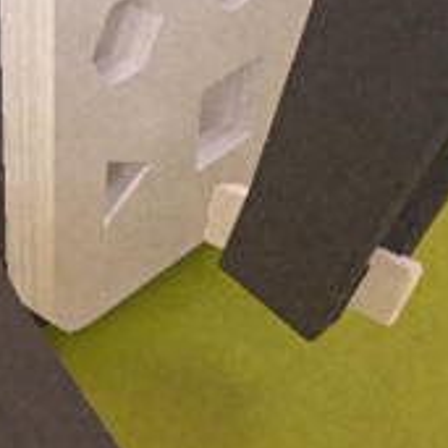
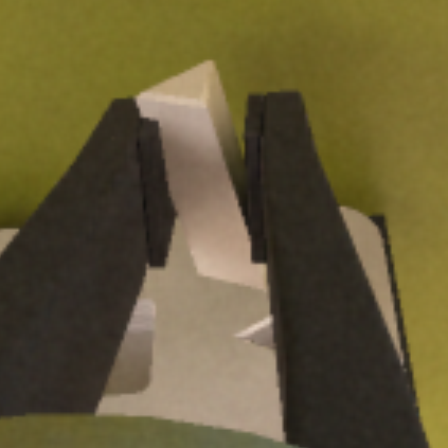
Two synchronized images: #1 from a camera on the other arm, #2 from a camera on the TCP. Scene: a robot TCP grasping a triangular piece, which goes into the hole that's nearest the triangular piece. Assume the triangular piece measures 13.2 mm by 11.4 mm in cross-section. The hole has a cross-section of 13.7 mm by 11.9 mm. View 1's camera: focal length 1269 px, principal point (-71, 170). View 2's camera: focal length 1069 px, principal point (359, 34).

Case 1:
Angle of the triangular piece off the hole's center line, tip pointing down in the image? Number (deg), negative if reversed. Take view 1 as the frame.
+3

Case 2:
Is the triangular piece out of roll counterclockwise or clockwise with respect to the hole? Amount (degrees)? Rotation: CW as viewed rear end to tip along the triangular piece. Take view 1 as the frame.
2° clockwise

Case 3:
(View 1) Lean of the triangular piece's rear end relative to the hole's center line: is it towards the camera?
no

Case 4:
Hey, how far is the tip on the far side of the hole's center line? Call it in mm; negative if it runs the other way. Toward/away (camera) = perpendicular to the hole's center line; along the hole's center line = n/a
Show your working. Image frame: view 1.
View 1: tip at (217, 202), hole at (122, 183)
View 2: tip at (245, 269), hole at (287, 331)
Let g be the gap along the axis, d the offset away from view 1's camera, and s the offset downward in view 1
s ≈ -5.2 mm
In view 1 it looks 17.0 mm out along the axis: 0.86 g + 0.51 d + 0.01 s = 17.0
In view 2 it looks -6.2 mm across the axis (right is positive): -0.73 d + 0.69 s = -6.2
Solving: g = 17.7 mm, d = 3.6 mm
=> +3.6

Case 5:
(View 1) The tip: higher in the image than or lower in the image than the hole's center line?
higher

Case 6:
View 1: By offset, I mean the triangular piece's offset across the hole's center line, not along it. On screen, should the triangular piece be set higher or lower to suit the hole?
lower

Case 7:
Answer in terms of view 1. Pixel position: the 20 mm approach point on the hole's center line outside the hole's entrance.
(205, 228)

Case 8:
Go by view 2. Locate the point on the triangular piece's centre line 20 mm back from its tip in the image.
(213, 174)

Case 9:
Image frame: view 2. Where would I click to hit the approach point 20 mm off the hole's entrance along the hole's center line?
(282, 250)

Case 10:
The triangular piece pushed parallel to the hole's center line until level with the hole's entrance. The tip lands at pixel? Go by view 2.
(252, 341)

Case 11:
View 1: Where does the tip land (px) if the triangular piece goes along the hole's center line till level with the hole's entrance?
(143, 163)

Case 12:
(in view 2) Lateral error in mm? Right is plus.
-6.2 mm

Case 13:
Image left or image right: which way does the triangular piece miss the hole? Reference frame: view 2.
Image left
